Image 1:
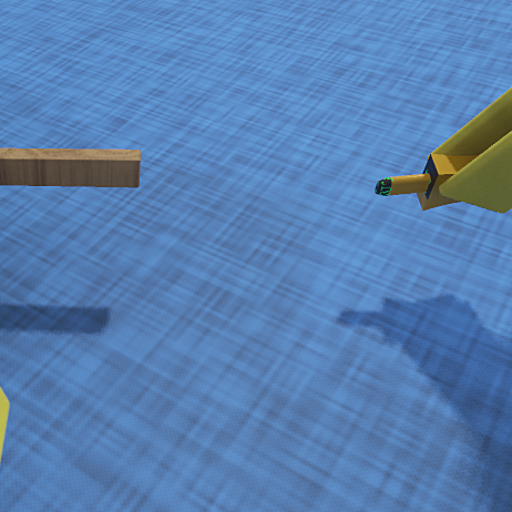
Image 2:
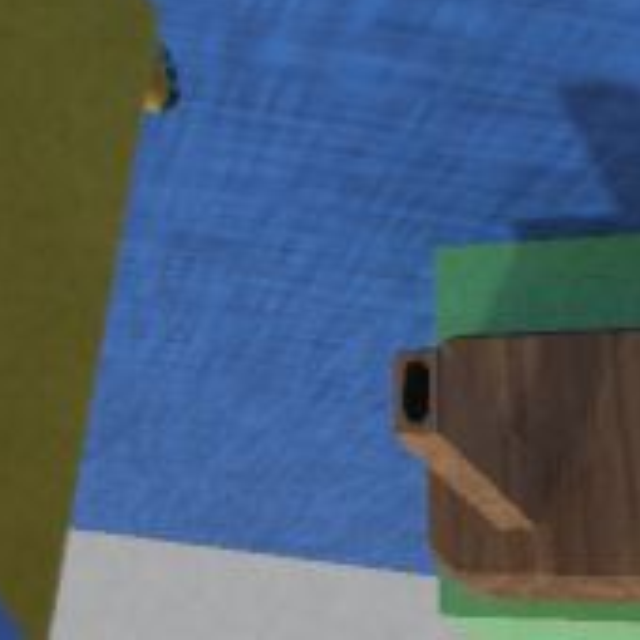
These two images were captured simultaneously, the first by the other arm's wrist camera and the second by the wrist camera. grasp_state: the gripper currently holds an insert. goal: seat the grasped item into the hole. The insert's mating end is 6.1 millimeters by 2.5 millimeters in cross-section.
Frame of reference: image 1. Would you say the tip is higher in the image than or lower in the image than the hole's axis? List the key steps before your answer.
Tip at [376, 187], hole at [139, 168]
Gap along the axis ≈ 60.7 mm
Pushed straight in, it lands at [139, 183]
Its miss has a component of 15.2 px down in the image
Scale that way ≈ 3.81 px/mm
Offset = 15.2 / 3.81 = 4.0 mm
So: Lower
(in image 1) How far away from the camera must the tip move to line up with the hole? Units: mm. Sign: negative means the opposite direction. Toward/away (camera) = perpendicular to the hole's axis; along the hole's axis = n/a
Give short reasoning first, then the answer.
Image 1: tip at [376, 187], hole at [139, 168]
Image 2: tip at [168, 84], hole at [416, 391]
Let g be the gap along the axis, d the offset away from image 1's camera, and s the offset downward in image 1
s ≈ 4.0 mm
In image 1 it looks 60.6 mm out along the axis: 1.0 g - 0.02 d = 60.6
In image 2 it looks 28.1 mm out along the axis: 0.39 g + 0.92 d + 0.11 s = 28.1
Solving: g = 60.7 mm, d = 4.3 mm
So: -4.3
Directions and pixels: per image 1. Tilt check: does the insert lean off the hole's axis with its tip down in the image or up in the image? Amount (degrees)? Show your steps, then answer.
Tip at [376, 187]
10 mm back along its center line: [418, 183]
If it were straight, that would be at [417, 188]
The difference has a component of 4.7 px up in the image
At about 3.95 px/mm, that's 4.7 / 3.95 = 1.2 mm
Its rear end leans asin(1.2 / 10) = 7° that way, so its tip points down in the image
So: Down, 7°
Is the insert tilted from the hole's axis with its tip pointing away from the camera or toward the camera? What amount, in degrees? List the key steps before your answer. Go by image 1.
Tip at [376, 187]
10 mm back along its center line: [418, 183]
If it were straight, that would be at [417, 188]
The difference has a component of 0.5 px toward the camera
At about 1.61 px/mm, that's 0.5 / 1.61 = 0.3 mm
Its rear end leans asin(0.3 / 10) = 2° that way, so its tip points away from the camera
So: Away, 2°
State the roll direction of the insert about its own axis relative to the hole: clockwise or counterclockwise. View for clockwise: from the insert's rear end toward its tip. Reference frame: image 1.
Counterclockwise
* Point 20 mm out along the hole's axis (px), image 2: [353, 329]
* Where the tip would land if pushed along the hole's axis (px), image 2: [404, 334]
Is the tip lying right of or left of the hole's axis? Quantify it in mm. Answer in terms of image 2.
Left, 0.8 mm
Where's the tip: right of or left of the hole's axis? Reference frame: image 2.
Left
